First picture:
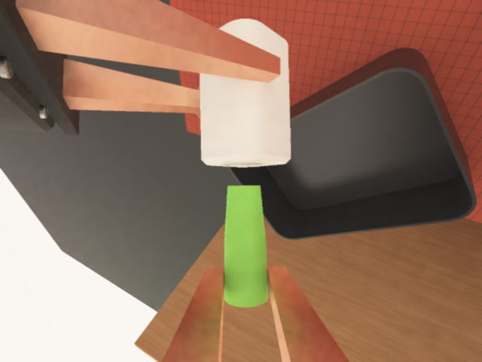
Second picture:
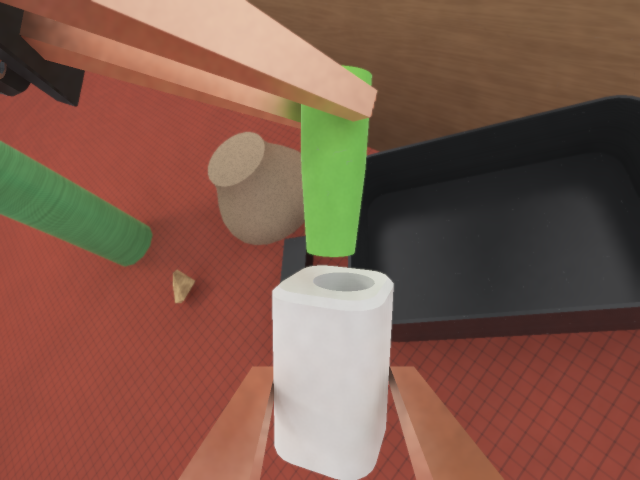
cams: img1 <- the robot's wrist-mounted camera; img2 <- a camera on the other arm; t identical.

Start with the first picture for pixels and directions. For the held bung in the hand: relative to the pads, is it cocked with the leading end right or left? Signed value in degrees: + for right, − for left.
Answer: 0
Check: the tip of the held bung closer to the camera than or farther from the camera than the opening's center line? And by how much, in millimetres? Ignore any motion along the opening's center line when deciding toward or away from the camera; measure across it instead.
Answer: closer, 4 mm
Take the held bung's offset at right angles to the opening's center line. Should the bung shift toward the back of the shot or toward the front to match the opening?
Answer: Toward the back
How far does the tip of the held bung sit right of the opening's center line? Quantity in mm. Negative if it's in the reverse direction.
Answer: 0
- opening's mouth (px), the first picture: [242, 164]
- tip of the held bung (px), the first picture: [243, 185]
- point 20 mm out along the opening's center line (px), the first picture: [243, 216]
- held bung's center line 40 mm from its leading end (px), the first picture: [246, 294]
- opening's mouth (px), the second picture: [343, 281]
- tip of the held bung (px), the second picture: [330, 251]
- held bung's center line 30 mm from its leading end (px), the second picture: [334, 126]
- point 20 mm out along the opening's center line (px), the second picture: [345, 203]
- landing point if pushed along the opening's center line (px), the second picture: [330, 282]
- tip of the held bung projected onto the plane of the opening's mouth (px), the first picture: [243, 163]
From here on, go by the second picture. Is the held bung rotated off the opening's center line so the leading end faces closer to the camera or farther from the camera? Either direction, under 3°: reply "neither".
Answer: neither
